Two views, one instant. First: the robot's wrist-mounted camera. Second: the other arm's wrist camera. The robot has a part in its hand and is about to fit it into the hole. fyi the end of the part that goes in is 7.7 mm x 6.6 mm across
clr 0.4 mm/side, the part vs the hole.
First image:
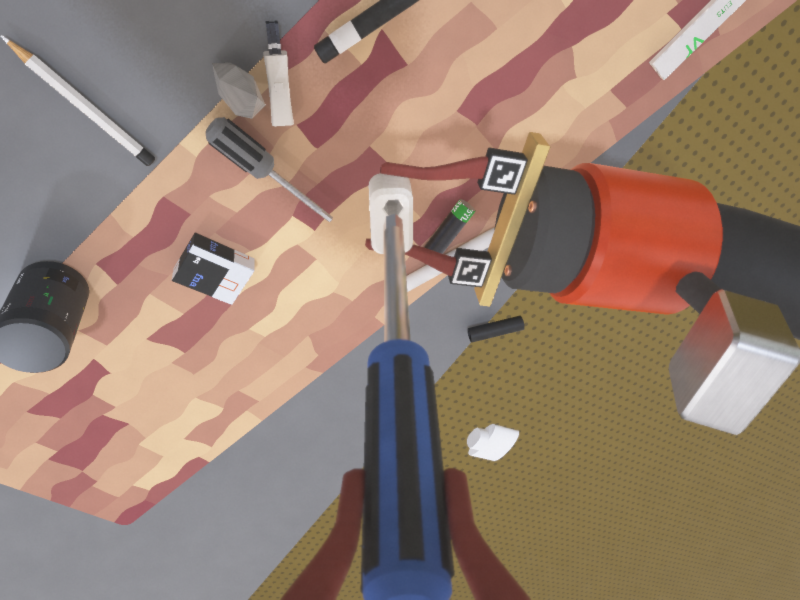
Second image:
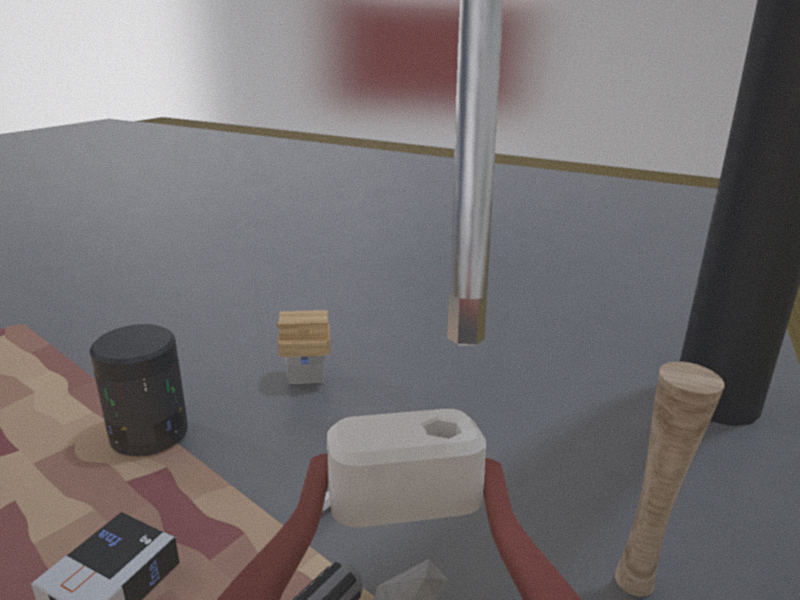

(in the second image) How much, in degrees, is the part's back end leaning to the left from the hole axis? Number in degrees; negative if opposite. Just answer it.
0

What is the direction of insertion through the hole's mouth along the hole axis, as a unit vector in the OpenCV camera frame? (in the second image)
[-0.01, 0.96, 0.29]

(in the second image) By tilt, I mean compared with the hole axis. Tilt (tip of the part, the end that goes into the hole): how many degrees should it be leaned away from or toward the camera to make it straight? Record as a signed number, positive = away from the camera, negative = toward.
2°

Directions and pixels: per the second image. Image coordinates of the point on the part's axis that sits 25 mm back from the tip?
(471, 219)

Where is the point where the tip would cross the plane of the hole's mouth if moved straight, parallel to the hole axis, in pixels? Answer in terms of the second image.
(462, 422)

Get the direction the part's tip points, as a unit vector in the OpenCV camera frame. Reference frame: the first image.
[-0.03, -0.60, 0.80]

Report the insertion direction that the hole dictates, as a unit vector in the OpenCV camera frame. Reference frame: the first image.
[-0.07, -0.61, 0.79]

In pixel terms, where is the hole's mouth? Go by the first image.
(393, 208)

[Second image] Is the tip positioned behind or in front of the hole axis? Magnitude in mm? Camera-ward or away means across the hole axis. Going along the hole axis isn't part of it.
2.5 mm behind

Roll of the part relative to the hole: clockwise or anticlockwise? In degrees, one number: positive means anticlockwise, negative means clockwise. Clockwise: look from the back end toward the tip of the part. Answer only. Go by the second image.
16

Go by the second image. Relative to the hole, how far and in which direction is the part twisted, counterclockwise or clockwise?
It's twisted 16° counterclockwise.

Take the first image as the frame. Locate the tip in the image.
(393, 221)

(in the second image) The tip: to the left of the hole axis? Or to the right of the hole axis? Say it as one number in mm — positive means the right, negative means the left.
4.1

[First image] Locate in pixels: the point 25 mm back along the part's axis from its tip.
(394, 256)

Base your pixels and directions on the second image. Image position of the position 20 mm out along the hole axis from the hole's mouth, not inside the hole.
(446, 338)

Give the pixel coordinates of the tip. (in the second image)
(465, 341)

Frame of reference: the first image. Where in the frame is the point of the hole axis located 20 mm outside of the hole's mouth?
(396, 233)

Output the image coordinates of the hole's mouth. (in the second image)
(443, 427)

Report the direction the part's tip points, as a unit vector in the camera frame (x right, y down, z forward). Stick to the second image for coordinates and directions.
[-0.02, 0.97, 0.25]

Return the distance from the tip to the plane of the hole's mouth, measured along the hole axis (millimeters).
18.8

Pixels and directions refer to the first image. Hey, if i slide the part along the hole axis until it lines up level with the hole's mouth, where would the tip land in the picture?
(390, 198)
